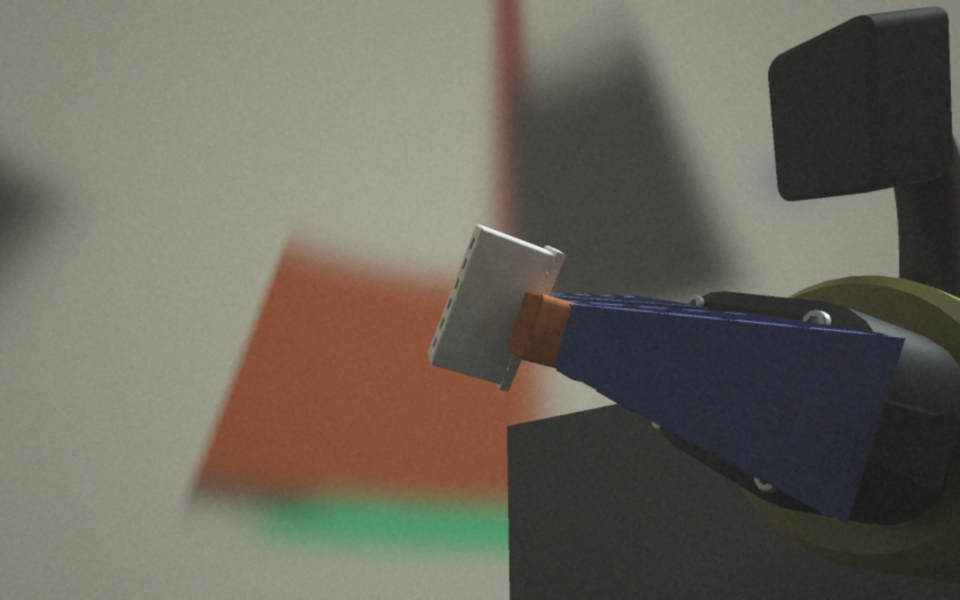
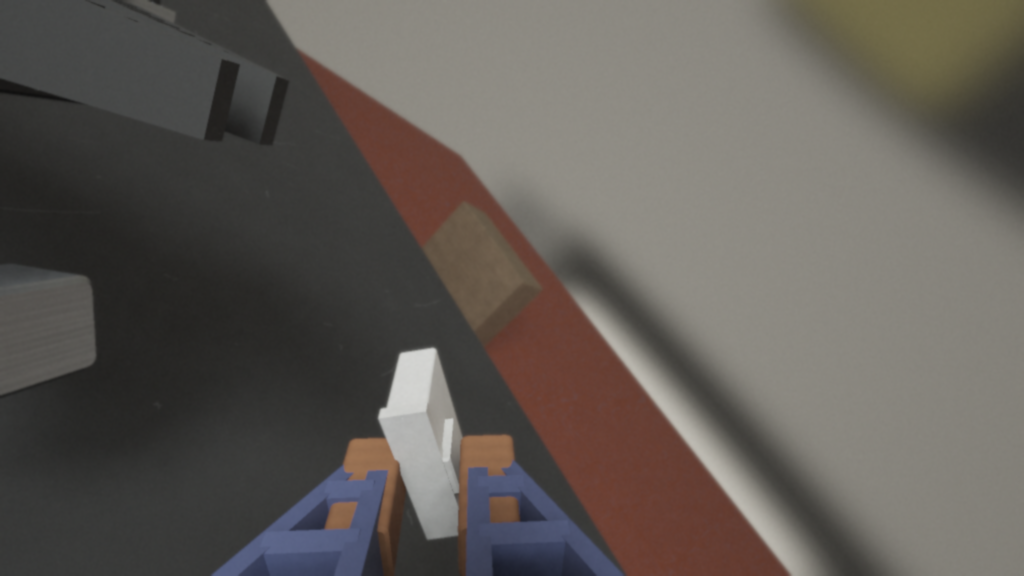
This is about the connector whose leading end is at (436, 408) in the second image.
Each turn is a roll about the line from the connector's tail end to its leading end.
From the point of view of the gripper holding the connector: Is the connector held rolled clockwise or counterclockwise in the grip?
counterclockwise
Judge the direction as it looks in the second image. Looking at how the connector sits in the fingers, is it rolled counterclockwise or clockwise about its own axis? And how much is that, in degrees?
counterclockwise, 11.2°
